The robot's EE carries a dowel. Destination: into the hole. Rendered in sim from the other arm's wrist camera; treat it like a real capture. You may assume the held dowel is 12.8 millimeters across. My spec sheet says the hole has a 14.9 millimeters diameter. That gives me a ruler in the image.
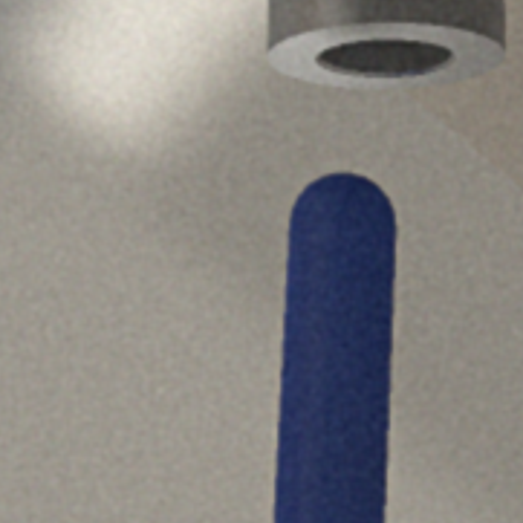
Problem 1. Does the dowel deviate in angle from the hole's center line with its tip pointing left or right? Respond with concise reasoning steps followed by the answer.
Tip at (345, 174)
30 mm back along its center line: (333, 428)
If it were straight, that would be at (345, 428)
The difference has a component of 11.2 px left
At about 8.62 px/mm, that's 11.2 / 8.62 = 1.3 mm
Its back end leans asin(1.3 / 30) = 2° that way, so its tip points right
=> Right
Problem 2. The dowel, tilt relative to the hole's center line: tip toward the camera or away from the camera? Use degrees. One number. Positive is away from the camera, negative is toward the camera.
4
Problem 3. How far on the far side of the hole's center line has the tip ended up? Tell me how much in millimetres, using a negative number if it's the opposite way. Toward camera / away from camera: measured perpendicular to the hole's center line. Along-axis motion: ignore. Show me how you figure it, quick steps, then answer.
Tip at (345, 174), hole at (385, 59)
Gap along the axis ≈ 11.7 mm
Pushed straight in, it lands at (345, 77)
Its miss has a component of 17.3 px away from the camera
Scale that way ≈ 2.29 px/mm
Offset = 17.3 / 2.29 = 7.6 mm
=> 7.6
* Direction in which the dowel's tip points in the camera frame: [0.04, -0.99, 0.13]
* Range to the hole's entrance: 11.6 cm
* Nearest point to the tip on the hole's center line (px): (386, 162)
